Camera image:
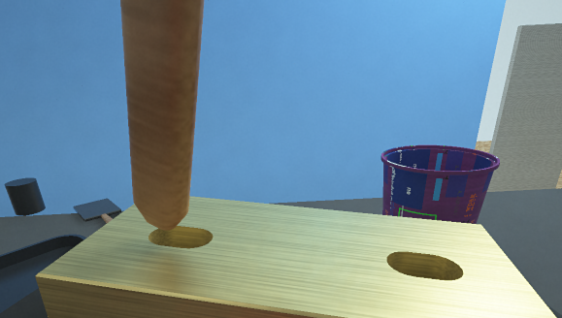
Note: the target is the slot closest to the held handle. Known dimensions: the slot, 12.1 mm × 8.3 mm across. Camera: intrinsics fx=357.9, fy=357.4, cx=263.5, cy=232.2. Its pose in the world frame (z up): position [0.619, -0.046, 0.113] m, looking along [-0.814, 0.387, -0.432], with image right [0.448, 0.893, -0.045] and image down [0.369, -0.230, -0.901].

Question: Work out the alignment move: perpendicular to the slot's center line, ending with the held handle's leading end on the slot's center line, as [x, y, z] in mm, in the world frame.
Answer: [1.0, 3.1, -0.2]

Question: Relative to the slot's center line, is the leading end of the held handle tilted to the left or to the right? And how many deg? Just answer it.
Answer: 5° left

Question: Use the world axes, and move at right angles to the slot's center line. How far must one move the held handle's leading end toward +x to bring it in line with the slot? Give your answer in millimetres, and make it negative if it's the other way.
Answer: 1.0

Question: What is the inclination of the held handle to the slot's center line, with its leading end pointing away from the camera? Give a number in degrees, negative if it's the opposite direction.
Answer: 19

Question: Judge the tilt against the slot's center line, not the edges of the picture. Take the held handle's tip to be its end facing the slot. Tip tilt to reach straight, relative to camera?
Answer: 19° toward the camera.

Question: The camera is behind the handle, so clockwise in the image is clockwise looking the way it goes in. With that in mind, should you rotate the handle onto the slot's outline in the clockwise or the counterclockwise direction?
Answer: Rotate it in the counterclockwise direction.

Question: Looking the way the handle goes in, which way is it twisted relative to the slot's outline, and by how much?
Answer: Clockwise, 11°

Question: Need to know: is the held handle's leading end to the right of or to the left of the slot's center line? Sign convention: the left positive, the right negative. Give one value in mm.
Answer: 3.2

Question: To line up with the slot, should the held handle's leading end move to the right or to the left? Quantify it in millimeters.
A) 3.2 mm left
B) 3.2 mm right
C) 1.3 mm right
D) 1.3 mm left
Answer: B

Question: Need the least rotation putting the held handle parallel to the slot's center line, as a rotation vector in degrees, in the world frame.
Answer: [2, -19, 1]

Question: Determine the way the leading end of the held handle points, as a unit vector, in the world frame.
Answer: [-0.38, -0.08, -0.92]

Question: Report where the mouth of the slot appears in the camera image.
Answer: [180, 236]

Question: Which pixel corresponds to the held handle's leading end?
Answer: [161, 220]

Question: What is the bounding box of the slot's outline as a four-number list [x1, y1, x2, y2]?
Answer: [148, 225, 212, 248]

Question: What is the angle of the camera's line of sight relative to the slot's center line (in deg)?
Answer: 63

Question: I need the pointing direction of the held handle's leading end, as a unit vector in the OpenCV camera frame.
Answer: [-0.20, 0.71, 0.68]

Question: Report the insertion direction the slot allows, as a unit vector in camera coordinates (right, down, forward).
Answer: [-0.03, 0.89, 0.45]

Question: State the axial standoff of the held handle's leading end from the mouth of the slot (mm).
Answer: 3.4

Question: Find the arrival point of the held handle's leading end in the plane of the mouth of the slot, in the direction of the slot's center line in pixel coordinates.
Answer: [163, 237]

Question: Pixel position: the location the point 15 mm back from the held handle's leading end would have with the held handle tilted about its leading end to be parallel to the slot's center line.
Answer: [151, 137]
